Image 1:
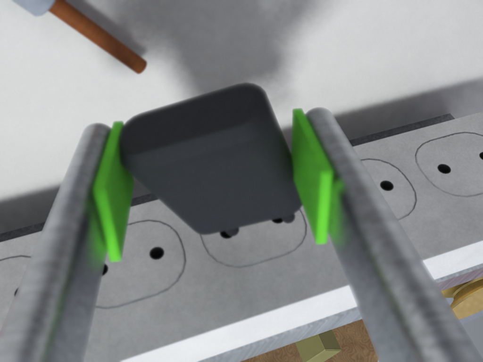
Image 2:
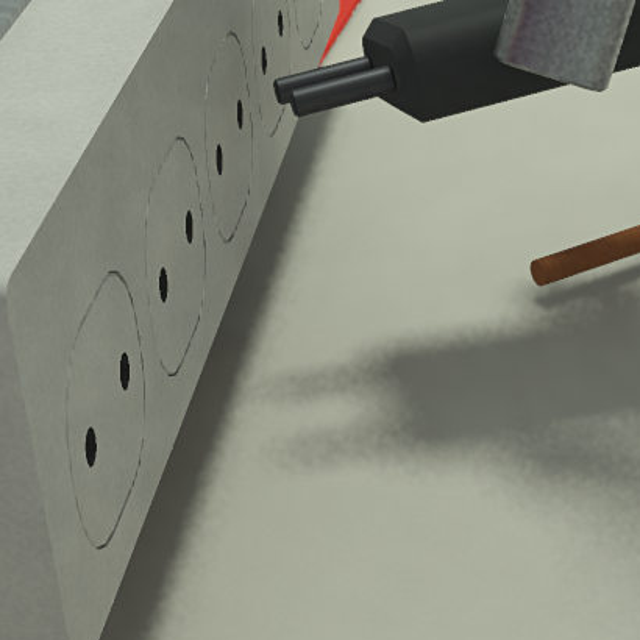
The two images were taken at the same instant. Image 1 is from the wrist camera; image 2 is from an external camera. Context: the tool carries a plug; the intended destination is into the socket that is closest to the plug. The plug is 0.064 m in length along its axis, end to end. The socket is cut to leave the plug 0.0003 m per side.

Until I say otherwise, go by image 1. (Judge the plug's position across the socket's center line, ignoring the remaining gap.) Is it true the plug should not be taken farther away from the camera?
No
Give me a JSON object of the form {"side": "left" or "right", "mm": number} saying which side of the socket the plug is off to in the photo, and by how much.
{"side": "right", "mm": 2.8}
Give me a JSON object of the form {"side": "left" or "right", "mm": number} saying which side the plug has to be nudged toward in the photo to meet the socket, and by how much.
{"side": "left", "mm": 2.8}
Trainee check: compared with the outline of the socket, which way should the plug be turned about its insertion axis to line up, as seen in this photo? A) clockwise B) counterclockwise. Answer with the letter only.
B
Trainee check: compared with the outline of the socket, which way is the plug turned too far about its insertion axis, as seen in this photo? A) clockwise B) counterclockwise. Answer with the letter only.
A
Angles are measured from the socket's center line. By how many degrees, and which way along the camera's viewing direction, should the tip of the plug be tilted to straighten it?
14° toward the camera
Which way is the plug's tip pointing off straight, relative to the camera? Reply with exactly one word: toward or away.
away
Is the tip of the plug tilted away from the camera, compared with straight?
Yes
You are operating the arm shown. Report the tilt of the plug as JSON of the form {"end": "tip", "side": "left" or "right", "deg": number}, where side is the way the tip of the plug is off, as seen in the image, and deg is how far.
{"end": "tip", "side": "right", "deg": 16}
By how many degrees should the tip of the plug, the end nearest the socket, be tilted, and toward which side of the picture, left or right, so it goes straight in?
16° to the left
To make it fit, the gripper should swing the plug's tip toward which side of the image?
Left
